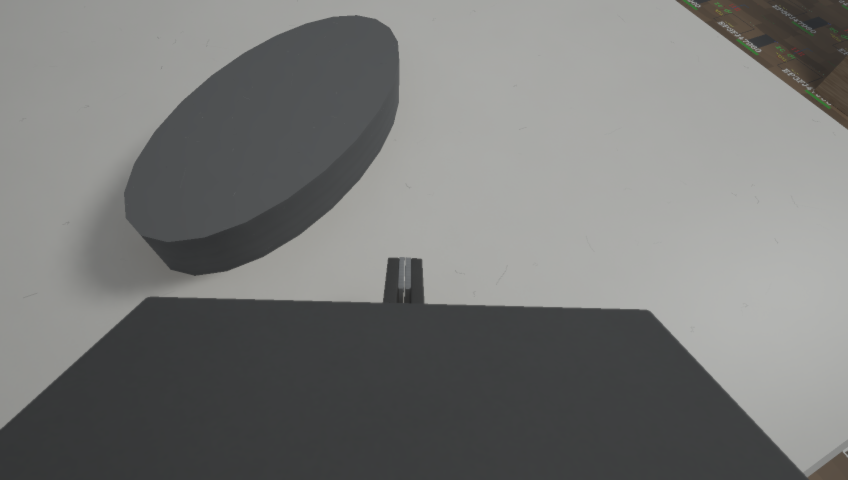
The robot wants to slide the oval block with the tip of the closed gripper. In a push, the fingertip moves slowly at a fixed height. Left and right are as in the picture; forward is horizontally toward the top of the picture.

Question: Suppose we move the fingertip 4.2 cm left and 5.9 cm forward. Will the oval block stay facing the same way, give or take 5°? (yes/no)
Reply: yes
